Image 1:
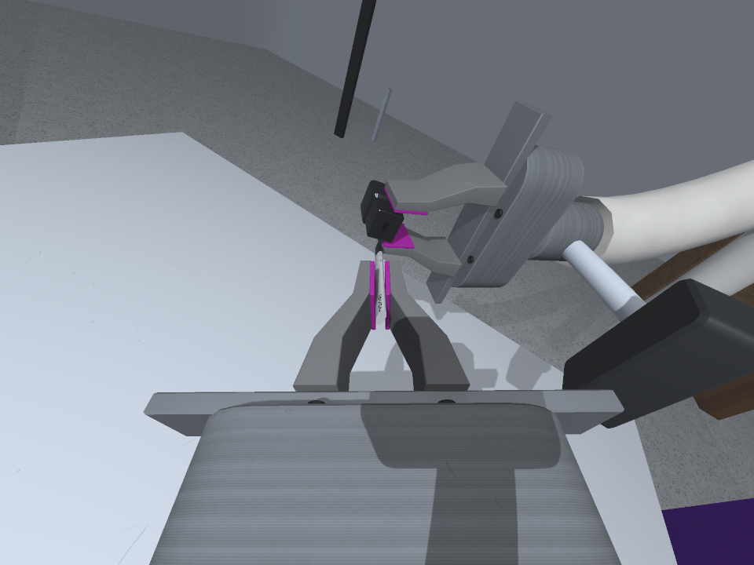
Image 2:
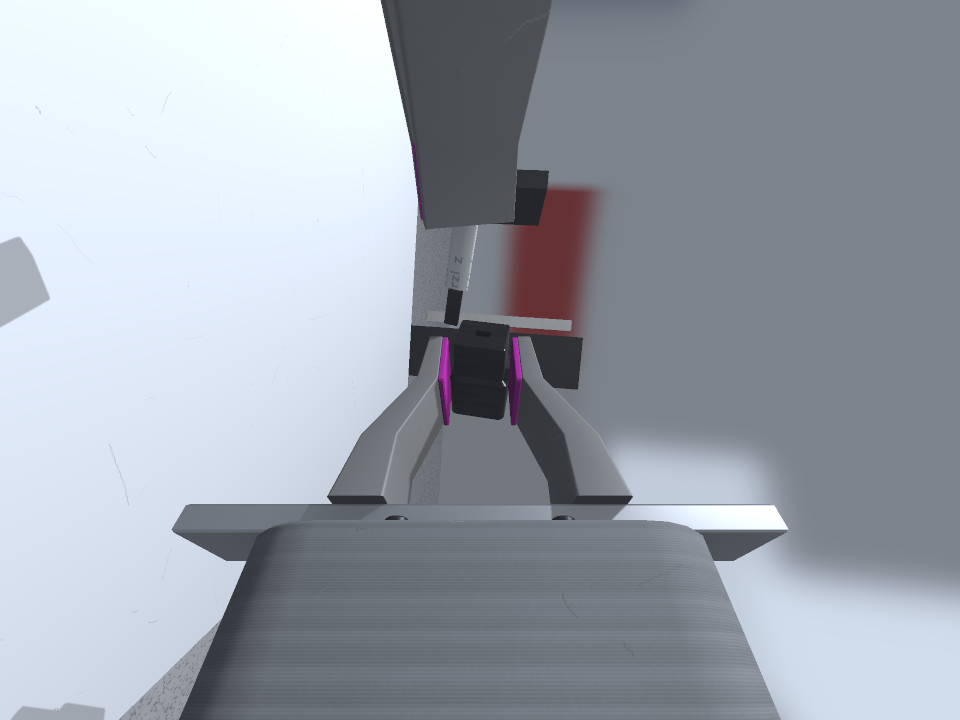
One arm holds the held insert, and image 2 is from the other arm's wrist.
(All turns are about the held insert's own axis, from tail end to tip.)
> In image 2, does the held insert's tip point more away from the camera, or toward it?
away

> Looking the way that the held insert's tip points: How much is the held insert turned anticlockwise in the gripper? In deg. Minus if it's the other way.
-21
